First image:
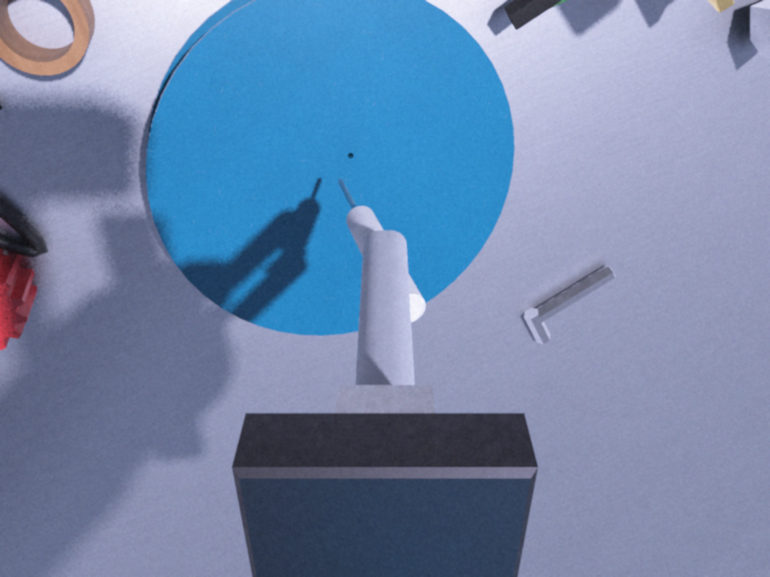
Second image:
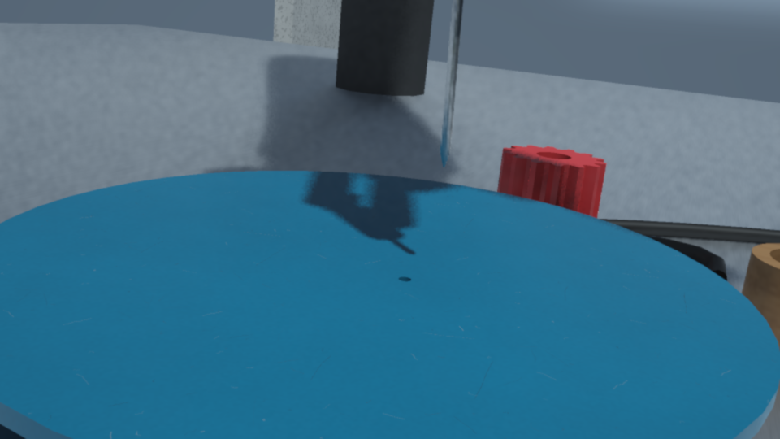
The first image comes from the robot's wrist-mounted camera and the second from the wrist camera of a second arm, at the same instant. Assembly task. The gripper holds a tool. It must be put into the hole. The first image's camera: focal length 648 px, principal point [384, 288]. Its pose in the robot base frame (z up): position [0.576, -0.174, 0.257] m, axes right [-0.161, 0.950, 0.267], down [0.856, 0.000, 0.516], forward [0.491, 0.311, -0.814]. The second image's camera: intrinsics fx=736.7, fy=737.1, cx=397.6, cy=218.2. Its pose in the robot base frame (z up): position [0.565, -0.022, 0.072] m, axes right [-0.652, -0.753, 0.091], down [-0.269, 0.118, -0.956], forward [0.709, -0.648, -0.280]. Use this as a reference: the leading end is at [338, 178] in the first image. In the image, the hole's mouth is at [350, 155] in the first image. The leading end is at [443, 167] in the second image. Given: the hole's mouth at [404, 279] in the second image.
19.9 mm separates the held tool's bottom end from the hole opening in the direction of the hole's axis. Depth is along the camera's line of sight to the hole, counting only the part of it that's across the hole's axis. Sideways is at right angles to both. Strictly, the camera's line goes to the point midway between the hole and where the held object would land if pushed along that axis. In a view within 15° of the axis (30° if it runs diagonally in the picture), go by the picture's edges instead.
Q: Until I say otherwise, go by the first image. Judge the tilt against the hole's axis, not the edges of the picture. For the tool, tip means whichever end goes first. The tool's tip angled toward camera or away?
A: toward

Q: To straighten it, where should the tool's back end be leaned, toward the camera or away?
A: It should be leaned toward the camera.

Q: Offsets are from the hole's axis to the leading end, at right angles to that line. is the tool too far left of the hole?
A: yes

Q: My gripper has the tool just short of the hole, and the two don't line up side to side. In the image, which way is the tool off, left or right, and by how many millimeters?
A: Left, 8.1 mm
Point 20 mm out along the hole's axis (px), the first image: [363, 175]
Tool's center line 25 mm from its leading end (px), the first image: [355, 209]
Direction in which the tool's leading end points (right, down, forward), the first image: [-0.27, -0.54, 0.80]
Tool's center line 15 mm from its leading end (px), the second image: [450, 85]
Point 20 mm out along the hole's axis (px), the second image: [415, 172]
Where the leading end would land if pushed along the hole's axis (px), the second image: [432, 268]
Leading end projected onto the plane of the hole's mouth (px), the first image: [327, 158]
